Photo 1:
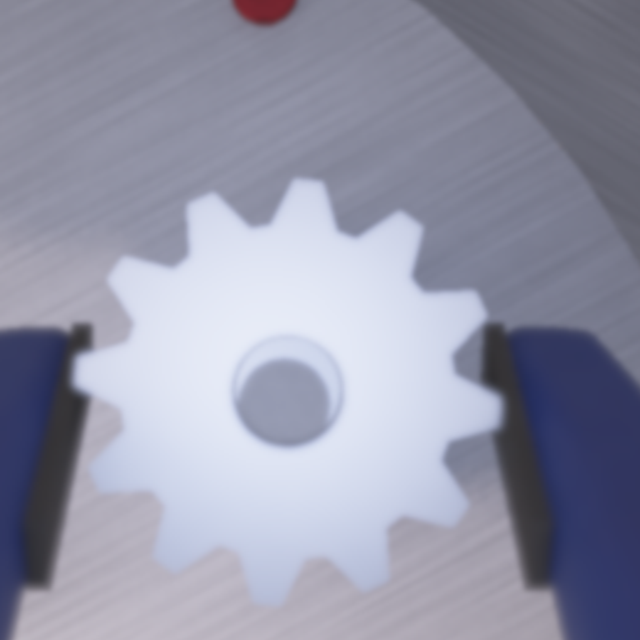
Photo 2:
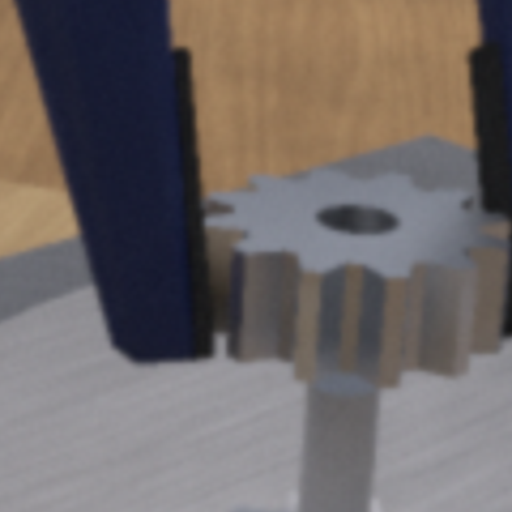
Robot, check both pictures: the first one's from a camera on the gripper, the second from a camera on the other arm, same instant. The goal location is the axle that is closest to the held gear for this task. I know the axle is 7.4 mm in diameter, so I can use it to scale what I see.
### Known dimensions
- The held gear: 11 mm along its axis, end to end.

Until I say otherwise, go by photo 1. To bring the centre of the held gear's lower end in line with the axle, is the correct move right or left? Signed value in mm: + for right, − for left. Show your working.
Leading end at [287, 389], axle at [284, 404]
Gap along the axis ≈ 6.4 mm
Pushed straight on, it lands at [287, 389]
Its miss has a component of 3.3 px right
Scale that way ≈ 12.6 px/mm
Offset = 3.3 / 12.6 = 0.3 mm
So: -0.3
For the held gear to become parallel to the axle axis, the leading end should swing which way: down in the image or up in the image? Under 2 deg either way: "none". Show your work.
Leading end at [287, 389]
10 mm back along its center line: [287, 391]
If it were straight, that would be at [288, 389]
The difference has a component of 2.5 px down in the image
At about 14.26 px/mm, that's 2.5 / 14.26 = 0.2 mm
Its back end leans asin(0.2 / 10) = 1° that way, so its leading end points up in the image
So: none
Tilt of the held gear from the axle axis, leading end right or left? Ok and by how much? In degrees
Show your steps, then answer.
Leading end at [287, 389]
10 mm back along its center line: [287, 391]
If it were straight, that would be at [288, 389]
The difference has a component of 0.8 px left
At about 14.24 px/mm, that's 0.8 / 14.24 = 0.1 mm
Its back end leans asin(0.1 / 10) = 1° that way, so its leading end points right
So: right, 1 deg
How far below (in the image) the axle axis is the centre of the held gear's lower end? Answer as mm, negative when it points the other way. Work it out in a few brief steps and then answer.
Leading end at [287, 389], axle at [284, 404]
Gap along the axis ≈ 6.4 mm
Pushed straight on, it lands at [287, 389]
Its miss has a component of 14.4 px up in the image
Scale that way ≈ 12.62 px/mm
Offset = 14.4 / 12.62 = 1.1 mm
So: -1.1
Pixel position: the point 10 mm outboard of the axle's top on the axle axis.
[284, 404]
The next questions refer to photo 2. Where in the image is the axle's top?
[344, 379]
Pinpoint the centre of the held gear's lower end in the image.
[350, 324]
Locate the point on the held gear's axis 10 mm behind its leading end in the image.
[357, 227]
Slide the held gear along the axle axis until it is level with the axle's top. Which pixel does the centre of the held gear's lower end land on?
[345, 384]
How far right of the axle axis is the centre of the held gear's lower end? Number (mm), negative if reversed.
0.2
